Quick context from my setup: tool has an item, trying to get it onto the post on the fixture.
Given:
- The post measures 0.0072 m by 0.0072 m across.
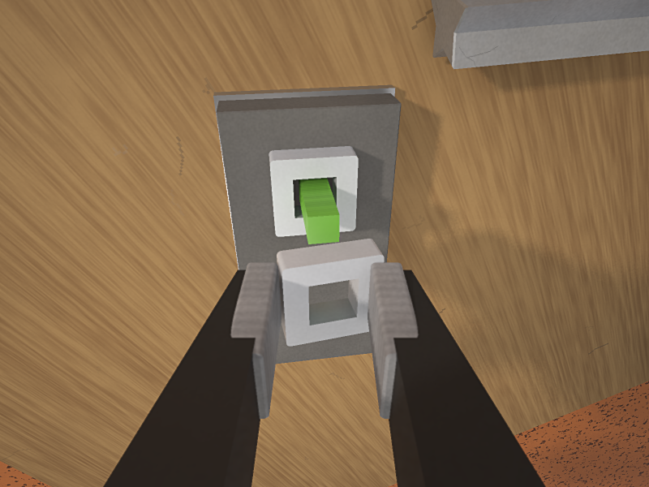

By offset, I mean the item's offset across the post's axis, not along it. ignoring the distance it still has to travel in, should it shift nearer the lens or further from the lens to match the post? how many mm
nearer the lens, 11 mm
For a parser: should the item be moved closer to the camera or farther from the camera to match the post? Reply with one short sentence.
It should be moved closer to the camera.
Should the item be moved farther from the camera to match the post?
No
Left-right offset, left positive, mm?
2 mm
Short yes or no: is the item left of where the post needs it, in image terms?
Yes
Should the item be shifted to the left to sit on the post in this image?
No
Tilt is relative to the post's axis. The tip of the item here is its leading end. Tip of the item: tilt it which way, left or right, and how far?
6° to the right
